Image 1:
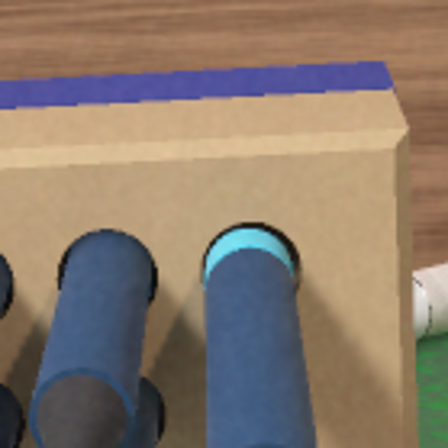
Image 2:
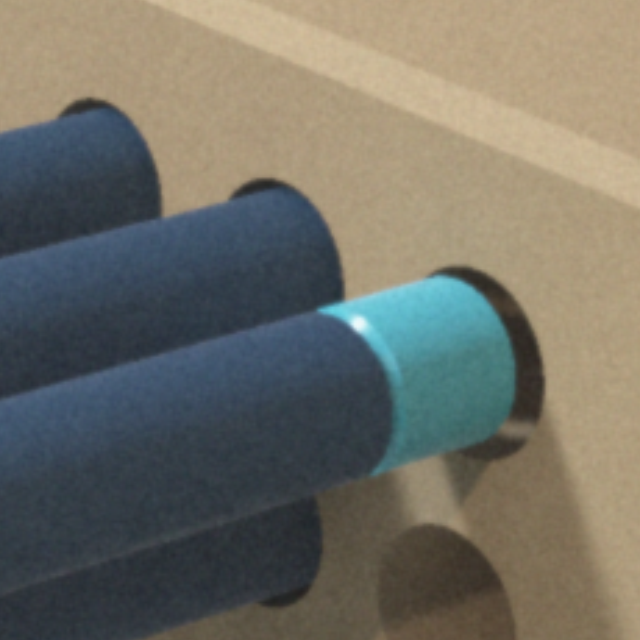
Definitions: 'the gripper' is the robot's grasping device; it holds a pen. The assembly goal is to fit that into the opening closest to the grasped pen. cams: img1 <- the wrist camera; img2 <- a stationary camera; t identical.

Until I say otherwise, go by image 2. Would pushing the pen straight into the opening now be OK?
Yes. It's lined up and straight, so push it straight in.
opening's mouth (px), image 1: (251, 271)
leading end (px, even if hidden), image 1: (248, 268)
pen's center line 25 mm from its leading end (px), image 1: (252, 326)
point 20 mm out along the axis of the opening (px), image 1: (253, 316)
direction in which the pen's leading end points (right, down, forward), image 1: [0.00, -0.28, 0.96]
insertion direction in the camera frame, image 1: [0.01, -0.28, 0.96]
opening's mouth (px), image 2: (471, 363)
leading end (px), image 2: (466, 356)
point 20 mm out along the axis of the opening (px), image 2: (196, 445)
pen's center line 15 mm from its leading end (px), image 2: (263, 417)
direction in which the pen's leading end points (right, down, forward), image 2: [0.79, -0.20, 0.58]
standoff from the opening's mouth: 0.02 cm
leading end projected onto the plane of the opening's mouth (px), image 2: (468, 355)
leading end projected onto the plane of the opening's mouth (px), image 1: (248, 268)
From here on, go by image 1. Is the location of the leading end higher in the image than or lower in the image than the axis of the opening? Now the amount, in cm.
0.03 cm higher
